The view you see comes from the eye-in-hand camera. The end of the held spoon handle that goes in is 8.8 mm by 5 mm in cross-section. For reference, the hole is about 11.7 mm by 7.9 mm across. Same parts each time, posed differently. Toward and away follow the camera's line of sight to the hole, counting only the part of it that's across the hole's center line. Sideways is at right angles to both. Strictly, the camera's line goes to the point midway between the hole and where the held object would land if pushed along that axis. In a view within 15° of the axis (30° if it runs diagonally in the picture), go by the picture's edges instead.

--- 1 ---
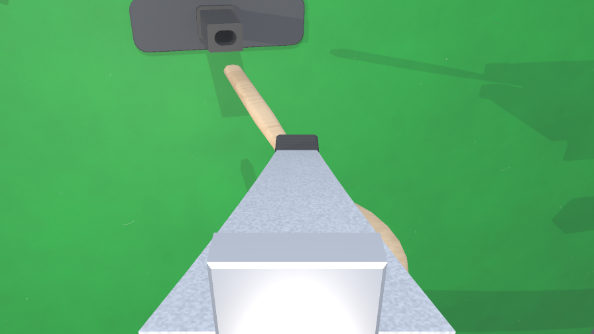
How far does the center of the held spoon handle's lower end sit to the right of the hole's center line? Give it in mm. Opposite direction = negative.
-5.0
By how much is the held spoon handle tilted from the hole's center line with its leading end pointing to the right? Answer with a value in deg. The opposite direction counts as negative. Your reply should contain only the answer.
-3
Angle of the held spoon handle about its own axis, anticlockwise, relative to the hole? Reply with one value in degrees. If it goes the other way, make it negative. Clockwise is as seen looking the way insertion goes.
2
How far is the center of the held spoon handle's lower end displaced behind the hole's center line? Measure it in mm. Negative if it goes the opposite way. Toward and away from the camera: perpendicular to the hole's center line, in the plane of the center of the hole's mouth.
7.4
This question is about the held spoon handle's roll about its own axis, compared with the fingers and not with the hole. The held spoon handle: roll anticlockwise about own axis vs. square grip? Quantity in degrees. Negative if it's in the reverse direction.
0
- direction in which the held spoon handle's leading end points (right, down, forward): [-0.35, -0.52, 0.78]

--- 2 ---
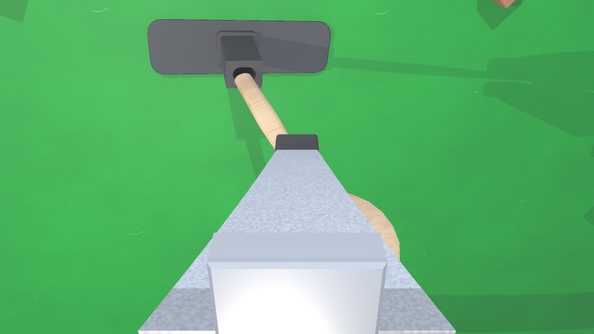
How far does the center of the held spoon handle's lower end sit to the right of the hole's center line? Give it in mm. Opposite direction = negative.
-1.7
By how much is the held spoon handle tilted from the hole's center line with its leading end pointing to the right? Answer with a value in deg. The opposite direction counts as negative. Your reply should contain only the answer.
-6
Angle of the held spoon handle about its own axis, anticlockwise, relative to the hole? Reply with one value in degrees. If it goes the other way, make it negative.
20
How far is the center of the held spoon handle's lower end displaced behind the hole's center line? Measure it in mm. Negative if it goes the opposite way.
0.6
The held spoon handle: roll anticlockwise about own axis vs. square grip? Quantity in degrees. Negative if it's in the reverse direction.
17
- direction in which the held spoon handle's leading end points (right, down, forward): [-0.29, -0.48, 0.83]

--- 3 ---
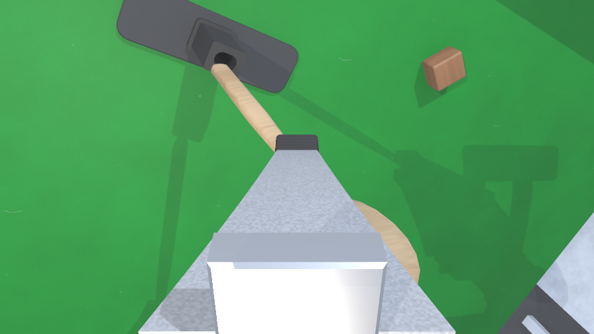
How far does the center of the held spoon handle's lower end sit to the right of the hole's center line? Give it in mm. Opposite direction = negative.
-4.8
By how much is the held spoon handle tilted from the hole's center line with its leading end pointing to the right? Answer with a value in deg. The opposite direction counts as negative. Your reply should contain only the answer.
-4
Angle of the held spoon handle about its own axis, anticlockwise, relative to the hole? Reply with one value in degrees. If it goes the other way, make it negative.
27
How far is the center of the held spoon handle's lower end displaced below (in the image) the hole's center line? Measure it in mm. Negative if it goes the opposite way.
1.2
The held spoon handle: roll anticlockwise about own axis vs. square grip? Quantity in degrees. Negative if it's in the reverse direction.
0
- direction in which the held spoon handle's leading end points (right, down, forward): [-0.41, -0.52, 0.75]

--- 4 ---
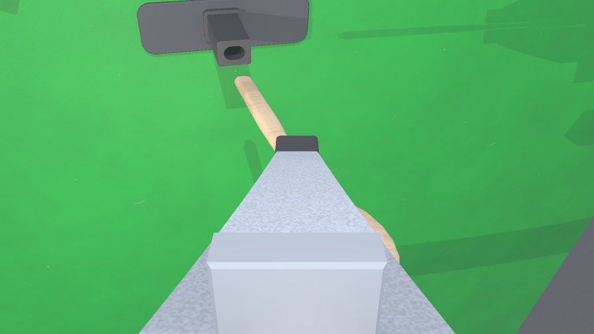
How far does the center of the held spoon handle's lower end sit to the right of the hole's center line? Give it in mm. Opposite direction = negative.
-1.7
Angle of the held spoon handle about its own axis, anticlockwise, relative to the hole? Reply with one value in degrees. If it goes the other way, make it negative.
0
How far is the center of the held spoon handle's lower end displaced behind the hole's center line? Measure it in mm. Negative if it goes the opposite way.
0.4
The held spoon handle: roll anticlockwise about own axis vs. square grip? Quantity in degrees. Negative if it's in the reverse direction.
0
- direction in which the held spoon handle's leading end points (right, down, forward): [-0.29, -0.48, 0.83]

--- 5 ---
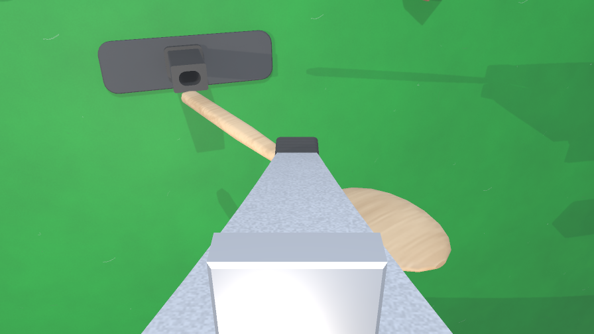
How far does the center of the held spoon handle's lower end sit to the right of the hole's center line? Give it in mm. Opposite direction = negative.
-3.9
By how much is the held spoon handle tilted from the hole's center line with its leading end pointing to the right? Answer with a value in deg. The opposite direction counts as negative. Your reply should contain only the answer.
-18
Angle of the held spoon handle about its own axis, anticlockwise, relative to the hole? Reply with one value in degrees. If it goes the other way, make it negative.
4
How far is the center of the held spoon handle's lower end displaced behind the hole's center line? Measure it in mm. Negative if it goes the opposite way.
-0.7
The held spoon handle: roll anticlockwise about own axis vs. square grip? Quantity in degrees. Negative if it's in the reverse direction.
3
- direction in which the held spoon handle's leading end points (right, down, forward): [-0.57, -0.38, 0.73]

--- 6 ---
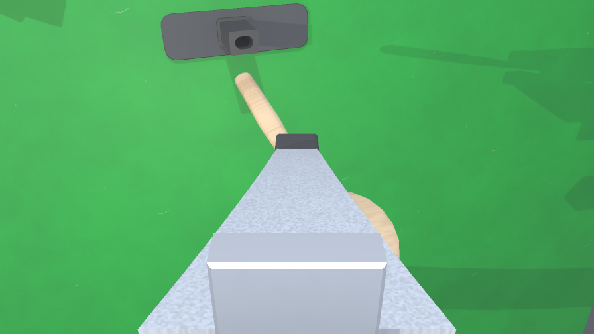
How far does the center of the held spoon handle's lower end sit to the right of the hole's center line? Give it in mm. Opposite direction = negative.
-14.7
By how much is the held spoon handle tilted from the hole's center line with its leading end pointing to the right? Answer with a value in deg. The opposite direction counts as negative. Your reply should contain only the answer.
0
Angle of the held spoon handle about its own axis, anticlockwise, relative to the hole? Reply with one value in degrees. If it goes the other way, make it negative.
19
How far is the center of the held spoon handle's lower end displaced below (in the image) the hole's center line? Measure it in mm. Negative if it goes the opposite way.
1.8
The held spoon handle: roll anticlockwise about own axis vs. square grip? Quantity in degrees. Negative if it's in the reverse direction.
20
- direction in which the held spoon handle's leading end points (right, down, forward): [-0.29, -0.48, 0.83]
